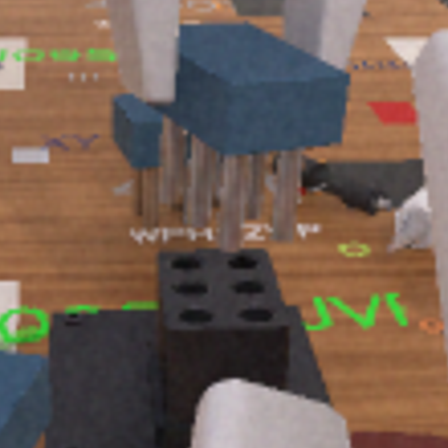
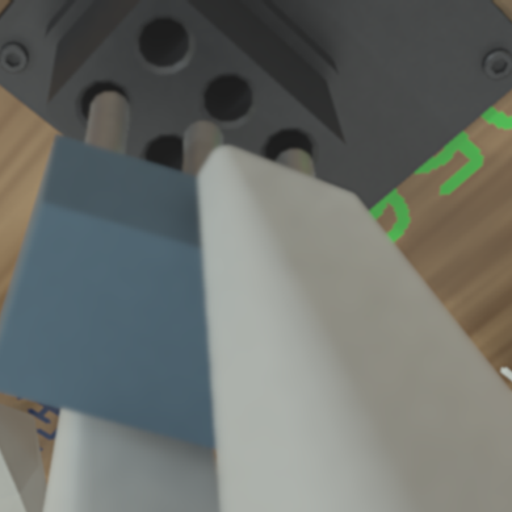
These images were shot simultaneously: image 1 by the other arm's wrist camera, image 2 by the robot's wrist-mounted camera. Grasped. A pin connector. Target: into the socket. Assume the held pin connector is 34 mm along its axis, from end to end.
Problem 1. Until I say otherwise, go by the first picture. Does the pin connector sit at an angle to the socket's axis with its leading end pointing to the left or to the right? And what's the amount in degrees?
Left, 3.2°
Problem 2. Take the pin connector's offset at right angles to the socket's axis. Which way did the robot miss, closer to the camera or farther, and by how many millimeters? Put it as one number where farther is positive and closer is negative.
-2.5 mm
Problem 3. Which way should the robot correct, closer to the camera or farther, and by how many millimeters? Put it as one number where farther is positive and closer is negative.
+2.5 mm
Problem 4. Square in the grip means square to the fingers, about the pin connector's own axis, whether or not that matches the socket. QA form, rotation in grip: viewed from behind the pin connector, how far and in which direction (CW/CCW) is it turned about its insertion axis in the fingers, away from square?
8.6° CCW
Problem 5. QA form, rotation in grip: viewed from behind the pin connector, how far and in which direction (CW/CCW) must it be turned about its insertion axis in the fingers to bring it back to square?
8.6° CW
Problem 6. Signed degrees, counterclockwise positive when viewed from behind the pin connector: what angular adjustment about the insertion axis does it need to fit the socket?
-24.0
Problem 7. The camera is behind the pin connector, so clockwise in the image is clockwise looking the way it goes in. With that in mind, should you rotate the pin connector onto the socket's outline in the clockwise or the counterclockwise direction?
Rotate it in the clockwise direction.
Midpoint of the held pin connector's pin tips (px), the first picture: [224, 218]
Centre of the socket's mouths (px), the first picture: [220, 286]
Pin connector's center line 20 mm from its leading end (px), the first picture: [233, 122]
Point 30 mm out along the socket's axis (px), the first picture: [223, 148]
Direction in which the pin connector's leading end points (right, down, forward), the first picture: [-0.10, 0.88, 0.46]
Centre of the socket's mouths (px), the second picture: [198, 131]
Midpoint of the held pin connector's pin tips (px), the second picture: [186, 178]
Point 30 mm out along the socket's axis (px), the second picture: [207, 246]
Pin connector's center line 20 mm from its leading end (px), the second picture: [185, 270]
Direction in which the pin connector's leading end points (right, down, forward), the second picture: [0.06, -0.64, 0.76]
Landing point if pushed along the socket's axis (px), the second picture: [183, 121]
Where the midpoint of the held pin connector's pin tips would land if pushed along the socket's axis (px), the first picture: [222, 291]
